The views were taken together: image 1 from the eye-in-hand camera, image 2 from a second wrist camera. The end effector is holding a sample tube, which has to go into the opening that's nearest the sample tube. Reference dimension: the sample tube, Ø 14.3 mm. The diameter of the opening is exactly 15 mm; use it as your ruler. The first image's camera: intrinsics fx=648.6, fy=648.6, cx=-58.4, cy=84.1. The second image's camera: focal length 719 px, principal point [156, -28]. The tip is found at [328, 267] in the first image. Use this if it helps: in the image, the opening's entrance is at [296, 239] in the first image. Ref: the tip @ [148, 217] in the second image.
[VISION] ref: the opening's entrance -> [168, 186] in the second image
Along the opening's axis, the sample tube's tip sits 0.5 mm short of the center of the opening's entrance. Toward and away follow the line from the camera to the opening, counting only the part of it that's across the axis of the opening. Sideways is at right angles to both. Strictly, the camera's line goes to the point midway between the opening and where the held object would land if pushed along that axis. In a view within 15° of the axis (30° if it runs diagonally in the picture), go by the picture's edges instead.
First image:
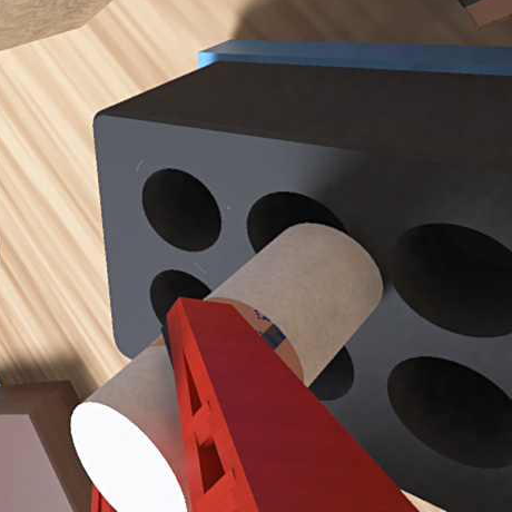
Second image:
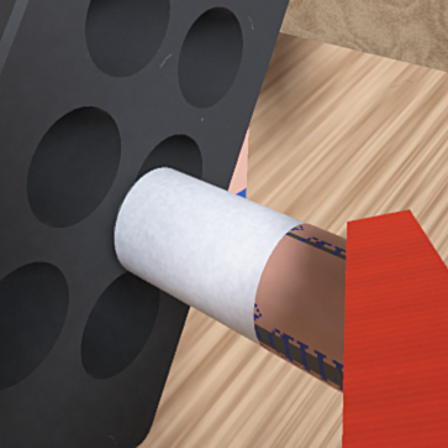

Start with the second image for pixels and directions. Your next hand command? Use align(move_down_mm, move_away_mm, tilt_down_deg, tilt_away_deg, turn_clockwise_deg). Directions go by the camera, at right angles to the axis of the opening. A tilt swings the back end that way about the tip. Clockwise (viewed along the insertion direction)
align(-4.9, 2.0, 1, 3, 0)
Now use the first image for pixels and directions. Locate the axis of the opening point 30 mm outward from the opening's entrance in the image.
[185, 335]
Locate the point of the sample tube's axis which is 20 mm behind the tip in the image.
[256, 338]
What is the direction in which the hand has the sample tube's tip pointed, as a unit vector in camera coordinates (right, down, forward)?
[0.78, -0.29, 0.55]
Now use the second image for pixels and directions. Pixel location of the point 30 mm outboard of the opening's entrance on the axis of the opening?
[365, 277]
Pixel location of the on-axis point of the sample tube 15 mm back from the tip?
[234, 259]
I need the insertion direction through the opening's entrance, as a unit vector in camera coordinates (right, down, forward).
[-0.73, -0.15, 0.67]
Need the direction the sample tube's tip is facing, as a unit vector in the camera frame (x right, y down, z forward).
[-0.71, -0.10, 0.70]
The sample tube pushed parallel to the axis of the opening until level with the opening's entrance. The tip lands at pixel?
[145, 216]
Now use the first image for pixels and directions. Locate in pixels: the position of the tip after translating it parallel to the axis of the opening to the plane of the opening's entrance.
[330, 265]
